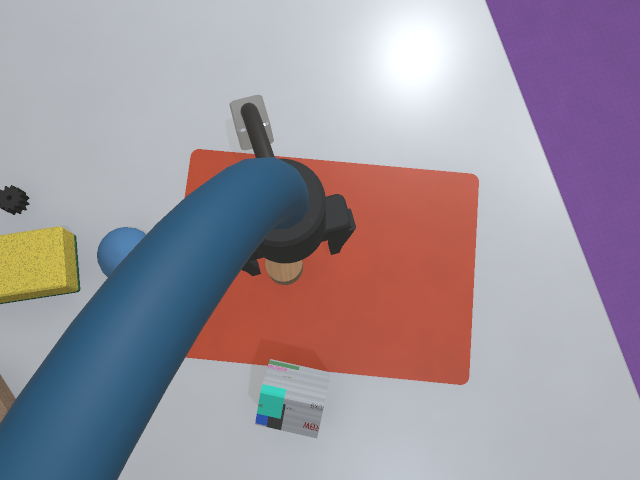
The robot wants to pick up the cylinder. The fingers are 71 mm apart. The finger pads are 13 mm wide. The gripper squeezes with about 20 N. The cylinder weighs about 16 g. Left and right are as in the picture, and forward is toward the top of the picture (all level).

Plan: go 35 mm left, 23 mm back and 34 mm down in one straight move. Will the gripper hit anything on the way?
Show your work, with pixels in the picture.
Path of the gripper's tip: (294, 258) to (261, 286)
Height above the table: 33 mm to -1 mm
After 40 mm, a finger hits the cylinder at (302, 264).
Answer: Yes
